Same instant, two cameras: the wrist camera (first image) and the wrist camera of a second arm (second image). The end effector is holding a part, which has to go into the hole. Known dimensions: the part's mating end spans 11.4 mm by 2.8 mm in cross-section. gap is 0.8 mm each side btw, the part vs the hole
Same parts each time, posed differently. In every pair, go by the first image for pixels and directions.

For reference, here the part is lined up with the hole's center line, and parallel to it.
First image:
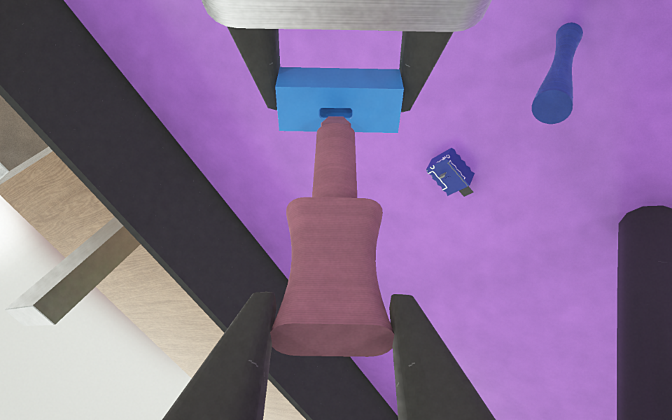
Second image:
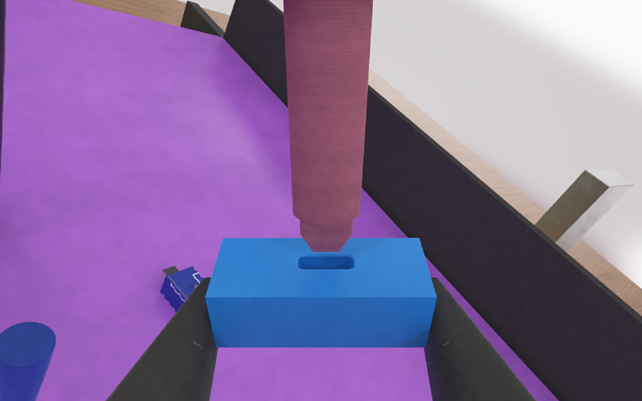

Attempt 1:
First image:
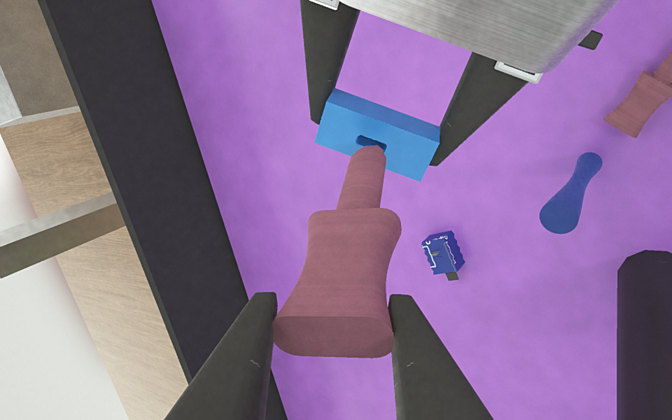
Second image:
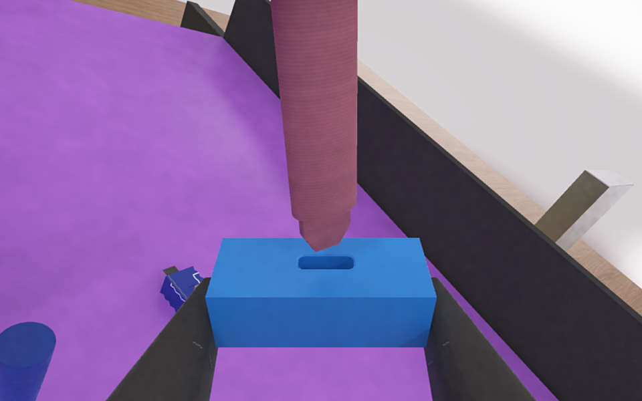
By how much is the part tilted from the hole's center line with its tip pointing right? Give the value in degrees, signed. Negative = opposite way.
-2

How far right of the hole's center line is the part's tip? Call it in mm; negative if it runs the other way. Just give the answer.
0.0

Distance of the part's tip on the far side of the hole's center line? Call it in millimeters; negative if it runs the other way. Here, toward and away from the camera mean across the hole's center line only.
-1.6

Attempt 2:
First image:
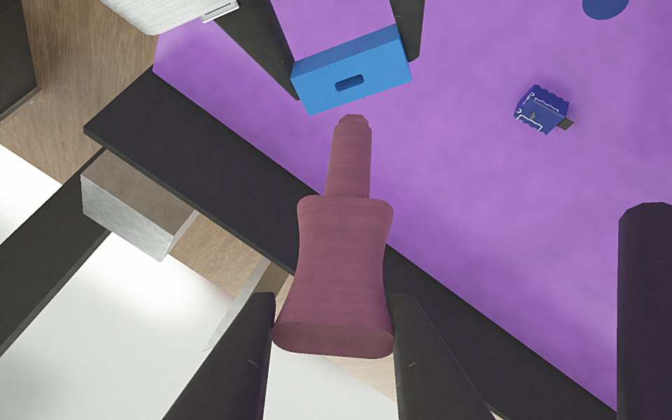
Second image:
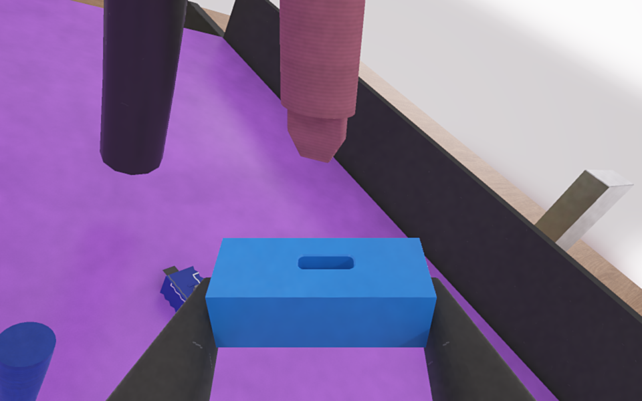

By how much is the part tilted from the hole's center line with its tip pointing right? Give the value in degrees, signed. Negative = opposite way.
+2

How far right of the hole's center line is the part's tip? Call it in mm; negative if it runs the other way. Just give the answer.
+2.3

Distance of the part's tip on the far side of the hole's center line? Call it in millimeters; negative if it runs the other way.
-0.4

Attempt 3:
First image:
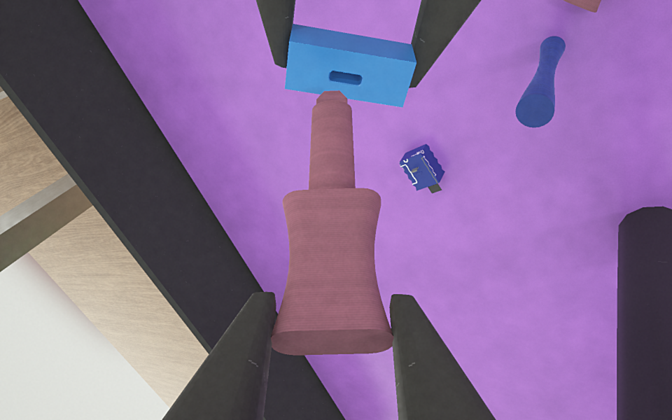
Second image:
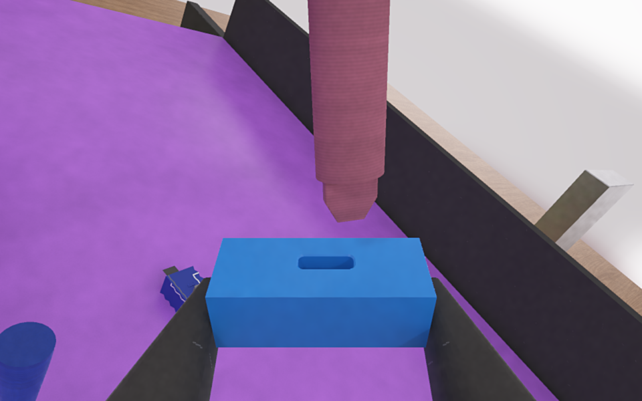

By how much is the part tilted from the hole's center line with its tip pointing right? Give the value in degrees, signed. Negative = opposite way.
-1

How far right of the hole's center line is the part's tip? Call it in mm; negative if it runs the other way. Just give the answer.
-5.2

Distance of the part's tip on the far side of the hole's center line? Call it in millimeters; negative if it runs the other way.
-0.6

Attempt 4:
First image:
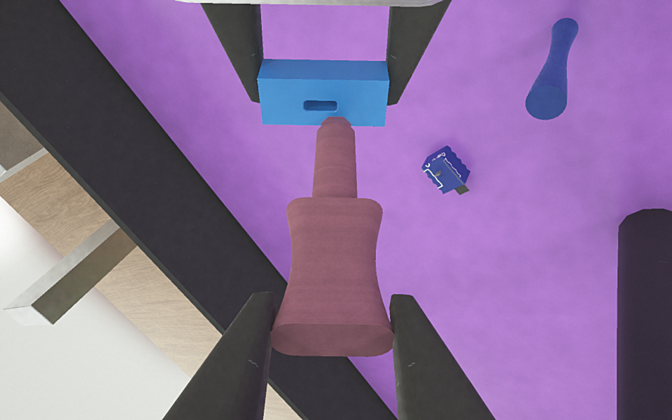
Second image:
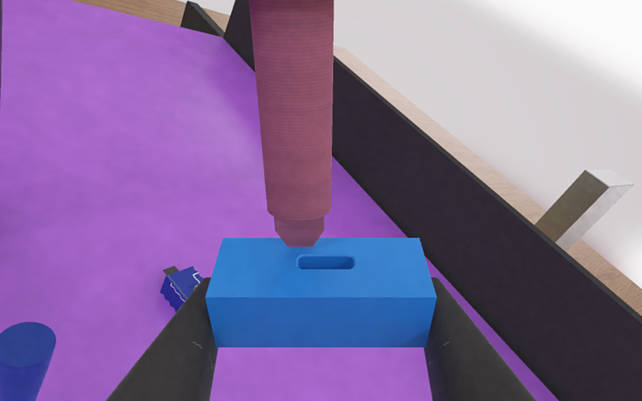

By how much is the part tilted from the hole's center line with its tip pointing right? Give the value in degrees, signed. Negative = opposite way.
0

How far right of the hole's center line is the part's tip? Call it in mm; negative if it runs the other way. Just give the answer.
+6.2

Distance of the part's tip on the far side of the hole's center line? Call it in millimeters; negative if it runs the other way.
+4.2
